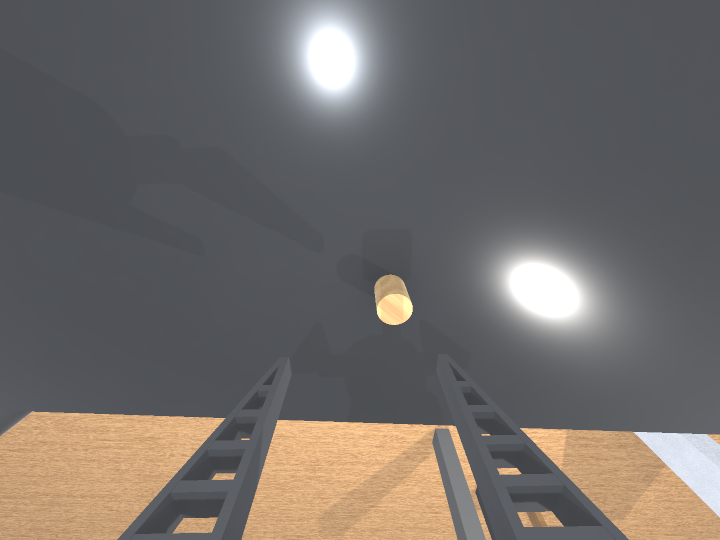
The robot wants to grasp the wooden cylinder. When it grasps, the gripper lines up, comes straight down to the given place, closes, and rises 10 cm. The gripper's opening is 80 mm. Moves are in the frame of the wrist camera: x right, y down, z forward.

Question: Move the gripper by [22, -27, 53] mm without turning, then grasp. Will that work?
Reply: Yes.

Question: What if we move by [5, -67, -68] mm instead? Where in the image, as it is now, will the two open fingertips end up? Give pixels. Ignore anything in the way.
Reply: [244, 218] and [524, 211]

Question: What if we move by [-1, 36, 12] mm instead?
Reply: [293, 420] and [429, 417]

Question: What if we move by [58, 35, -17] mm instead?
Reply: [400, 452] and [567, 448]

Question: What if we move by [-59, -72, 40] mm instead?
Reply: [220, 241] and [335, 239]

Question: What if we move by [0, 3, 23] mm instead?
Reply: [299, 357] and [426, 354]

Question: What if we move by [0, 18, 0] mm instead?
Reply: [290, 398] and [437, 395]

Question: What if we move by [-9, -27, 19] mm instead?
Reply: [283, 311] and [412, 308]

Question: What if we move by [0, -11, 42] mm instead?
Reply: [306, 329] and [419, 326]
